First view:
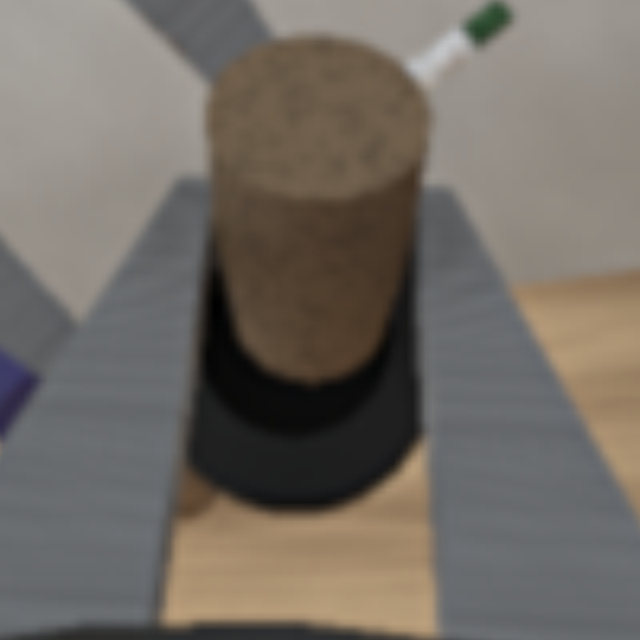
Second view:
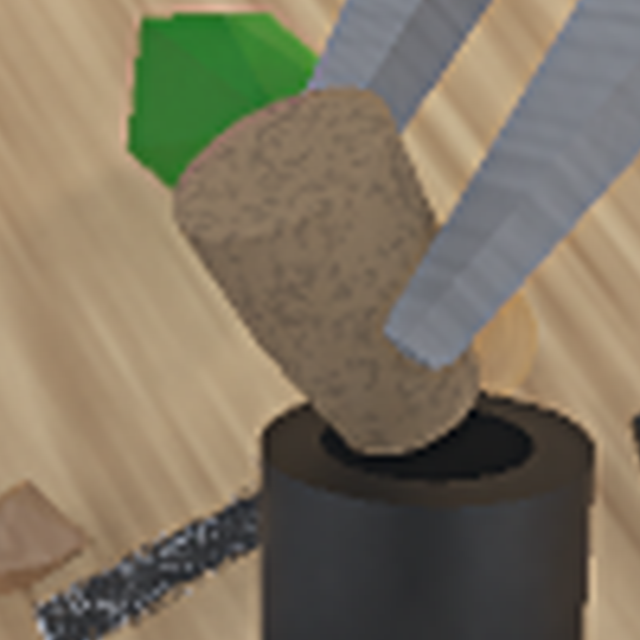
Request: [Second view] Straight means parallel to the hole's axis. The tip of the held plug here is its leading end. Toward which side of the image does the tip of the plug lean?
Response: Right
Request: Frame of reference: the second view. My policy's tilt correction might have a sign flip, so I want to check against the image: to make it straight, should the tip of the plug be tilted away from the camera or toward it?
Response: The tip should be tilted toward the camera.
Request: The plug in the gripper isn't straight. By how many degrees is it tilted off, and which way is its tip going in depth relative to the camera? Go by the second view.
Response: 23°, tip away from the camera
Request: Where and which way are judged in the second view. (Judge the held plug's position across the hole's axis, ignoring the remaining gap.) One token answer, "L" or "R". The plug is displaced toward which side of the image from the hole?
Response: L
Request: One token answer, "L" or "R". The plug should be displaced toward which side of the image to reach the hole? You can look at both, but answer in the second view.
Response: R
